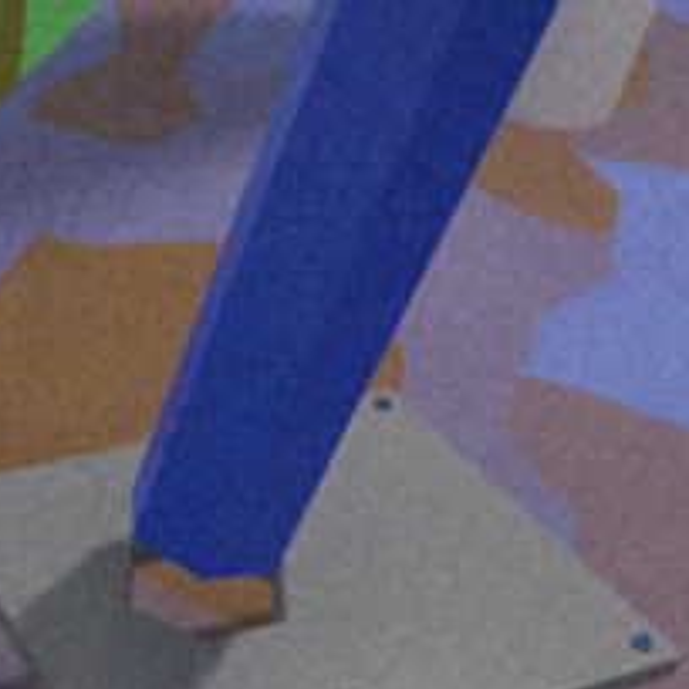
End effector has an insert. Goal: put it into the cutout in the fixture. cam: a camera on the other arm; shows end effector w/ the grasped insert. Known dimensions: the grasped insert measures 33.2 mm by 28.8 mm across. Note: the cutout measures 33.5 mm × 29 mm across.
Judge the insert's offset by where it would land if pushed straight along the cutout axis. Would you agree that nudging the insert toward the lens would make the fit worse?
No
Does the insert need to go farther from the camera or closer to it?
Closer to the camera, by 4.5 mm.
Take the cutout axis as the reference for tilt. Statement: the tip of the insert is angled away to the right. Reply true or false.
false
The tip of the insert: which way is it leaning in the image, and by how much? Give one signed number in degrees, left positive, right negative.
9.2°
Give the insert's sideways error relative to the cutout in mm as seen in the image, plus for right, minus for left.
-3.4 mm
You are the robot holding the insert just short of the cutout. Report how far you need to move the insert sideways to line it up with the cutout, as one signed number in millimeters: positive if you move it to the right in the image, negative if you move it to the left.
+3.4 mm
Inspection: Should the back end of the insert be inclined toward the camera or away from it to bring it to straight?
The back end should be inclined 6.7° toward the camera.
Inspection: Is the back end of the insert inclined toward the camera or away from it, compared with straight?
The back end is inclined 6.7° away from the camera.
